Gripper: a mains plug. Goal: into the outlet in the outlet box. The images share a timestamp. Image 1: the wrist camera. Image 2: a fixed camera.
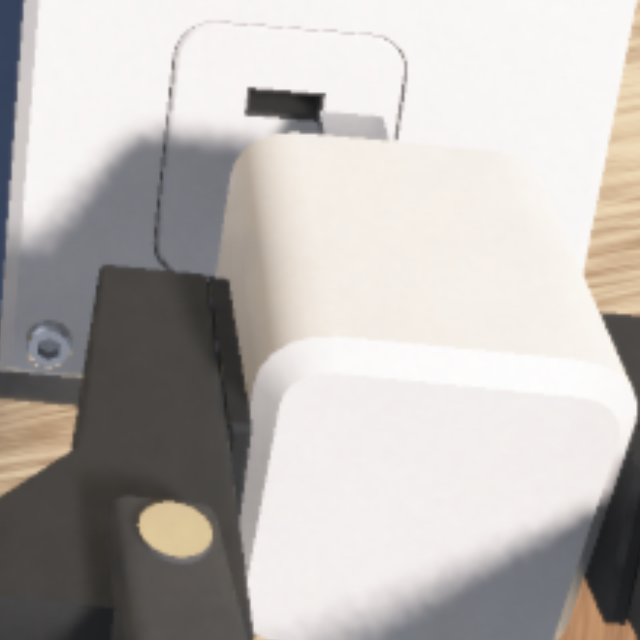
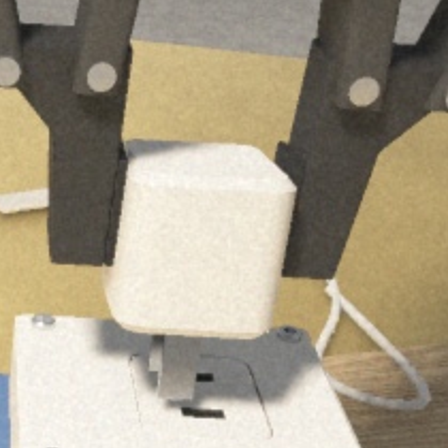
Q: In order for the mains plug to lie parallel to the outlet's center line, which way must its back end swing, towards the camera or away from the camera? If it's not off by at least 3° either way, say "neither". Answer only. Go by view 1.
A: towards

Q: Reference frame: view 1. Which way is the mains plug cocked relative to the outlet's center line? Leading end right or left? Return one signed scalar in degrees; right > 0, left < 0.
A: 4

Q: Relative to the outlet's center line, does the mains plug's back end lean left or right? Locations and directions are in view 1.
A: left
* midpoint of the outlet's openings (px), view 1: (277, 160)
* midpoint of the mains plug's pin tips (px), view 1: (339, 168)
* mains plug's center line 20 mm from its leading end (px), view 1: (371, 308)
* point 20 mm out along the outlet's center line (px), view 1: (307, 266)
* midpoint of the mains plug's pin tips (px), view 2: (168, 385)
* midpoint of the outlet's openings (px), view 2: (197, 394)
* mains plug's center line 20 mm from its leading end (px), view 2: (183, 283)
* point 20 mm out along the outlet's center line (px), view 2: (215, 301)
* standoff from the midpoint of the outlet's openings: 0.23 cm
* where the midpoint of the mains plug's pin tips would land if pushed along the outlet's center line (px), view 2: (166, 395)
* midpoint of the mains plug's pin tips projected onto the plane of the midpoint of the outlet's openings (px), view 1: (335, 157)

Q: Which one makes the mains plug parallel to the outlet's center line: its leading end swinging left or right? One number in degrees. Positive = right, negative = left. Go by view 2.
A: -2
